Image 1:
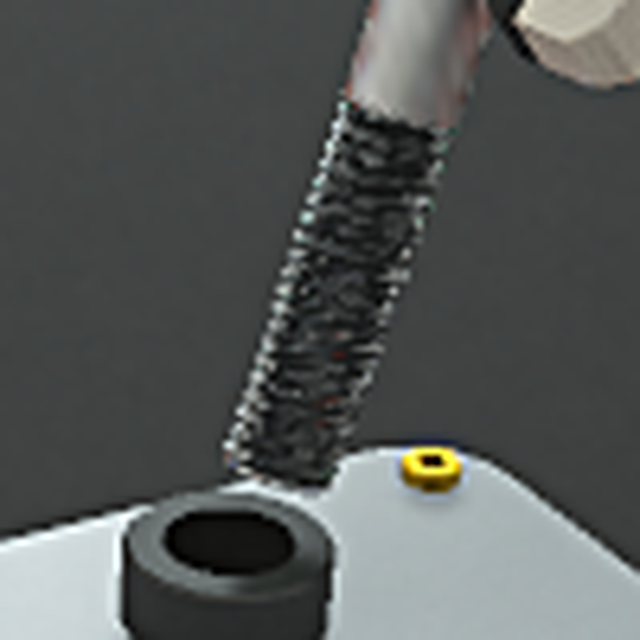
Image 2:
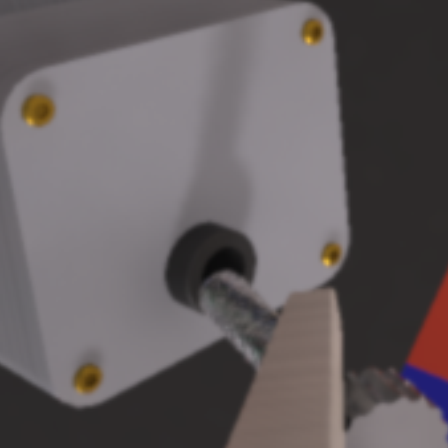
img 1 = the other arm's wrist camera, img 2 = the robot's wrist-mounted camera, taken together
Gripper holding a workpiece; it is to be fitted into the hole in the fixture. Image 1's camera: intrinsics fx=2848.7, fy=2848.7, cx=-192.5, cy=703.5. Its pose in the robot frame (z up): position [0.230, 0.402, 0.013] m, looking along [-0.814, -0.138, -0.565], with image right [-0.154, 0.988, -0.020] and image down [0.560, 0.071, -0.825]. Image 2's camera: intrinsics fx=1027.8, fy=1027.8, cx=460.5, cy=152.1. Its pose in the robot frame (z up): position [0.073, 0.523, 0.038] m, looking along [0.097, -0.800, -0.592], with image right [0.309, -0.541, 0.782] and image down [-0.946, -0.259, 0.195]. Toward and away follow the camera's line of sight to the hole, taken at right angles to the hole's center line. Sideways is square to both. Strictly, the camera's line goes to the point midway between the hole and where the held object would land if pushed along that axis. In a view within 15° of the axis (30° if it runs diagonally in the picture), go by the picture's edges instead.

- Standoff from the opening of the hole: 4 mm
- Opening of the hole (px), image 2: x=223, y=273
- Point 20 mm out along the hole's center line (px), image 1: x=248, y=279
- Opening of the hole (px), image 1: x=228, y=541
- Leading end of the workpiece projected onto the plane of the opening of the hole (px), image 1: x=273, y=524
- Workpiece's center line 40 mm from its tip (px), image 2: x=339, y=418
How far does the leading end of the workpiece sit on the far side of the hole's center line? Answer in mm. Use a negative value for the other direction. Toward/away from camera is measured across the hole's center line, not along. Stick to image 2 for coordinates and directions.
-3
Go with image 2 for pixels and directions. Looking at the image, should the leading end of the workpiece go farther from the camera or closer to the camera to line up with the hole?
Farther
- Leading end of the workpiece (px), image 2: x=221, y=293
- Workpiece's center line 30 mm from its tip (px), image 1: x=419, y=50
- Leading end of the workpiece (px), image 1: x=277, y=472
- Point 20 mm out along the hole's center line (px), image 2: x=307, y=308
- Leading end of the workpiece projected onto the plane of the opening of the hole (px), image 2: x=205, y=285
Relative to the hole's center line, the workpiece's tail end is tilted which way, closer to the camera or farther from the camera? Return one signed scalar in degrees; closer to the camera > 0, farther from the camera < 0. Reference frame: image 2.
12
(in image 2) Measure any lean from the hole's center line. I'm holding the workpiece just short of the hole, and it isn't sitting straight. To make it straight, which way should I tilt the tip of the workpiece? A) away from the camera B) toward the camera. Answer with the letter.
B
